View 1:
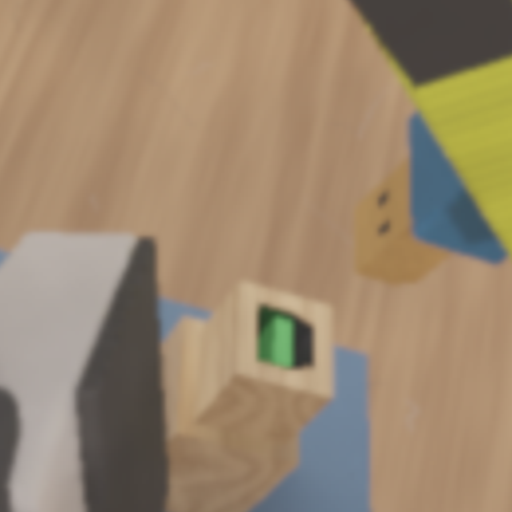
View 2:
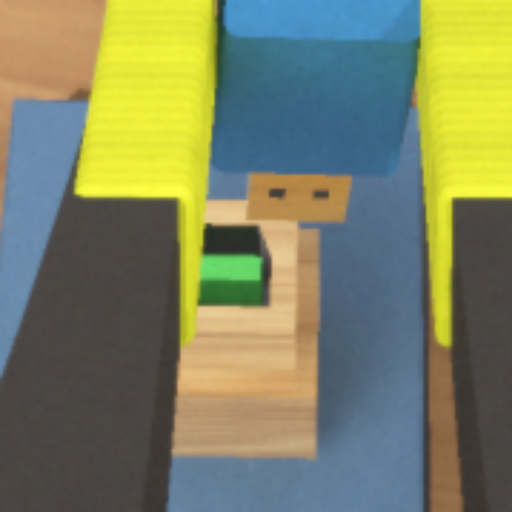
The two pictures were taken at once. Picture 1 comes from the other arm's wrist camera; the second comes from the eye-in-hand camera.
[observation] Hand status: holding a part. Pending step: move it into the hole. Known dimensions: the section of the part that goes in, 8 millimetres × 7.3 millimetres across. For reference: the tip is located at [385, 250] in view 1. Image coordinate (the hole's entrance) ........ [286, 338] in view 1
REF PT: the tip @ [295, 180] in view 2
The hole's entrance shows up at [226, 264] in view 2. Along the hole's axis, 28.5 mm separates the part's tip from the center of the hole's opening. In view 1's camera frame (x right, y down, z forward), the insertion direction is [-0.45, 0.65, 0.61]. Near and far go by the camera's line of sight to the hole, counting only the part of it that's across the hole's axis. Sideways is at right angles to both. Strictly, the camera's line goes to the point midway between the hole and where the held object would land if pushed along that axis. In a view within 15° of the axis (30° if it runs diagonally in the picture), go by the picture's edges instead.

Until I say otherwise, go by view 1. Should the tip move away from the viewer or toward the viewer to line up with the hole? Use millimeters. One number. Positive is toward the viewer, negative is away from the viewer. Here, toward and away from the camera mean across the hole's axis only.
-7
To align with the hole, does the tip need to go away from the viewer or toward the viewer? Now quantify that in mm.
Away, 7 mm
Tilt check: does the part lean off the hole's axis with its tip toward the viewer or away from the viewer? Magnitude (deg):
Away, 1 degree
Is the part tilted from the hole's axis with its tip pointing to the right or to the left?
Left
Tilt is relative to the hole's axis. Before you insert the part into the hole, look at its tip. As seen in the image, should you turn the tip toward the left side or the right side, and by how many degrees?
The right side, 5 degrees
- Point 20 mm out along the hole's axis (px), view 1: [365, 249]
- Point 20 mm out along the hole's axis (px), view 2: [219, 187]
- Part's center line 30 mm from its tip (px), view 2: [318, 10]
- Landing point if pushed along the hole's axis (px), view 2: [297, 292]
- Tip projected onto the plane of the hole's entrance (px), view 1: [266, 381]
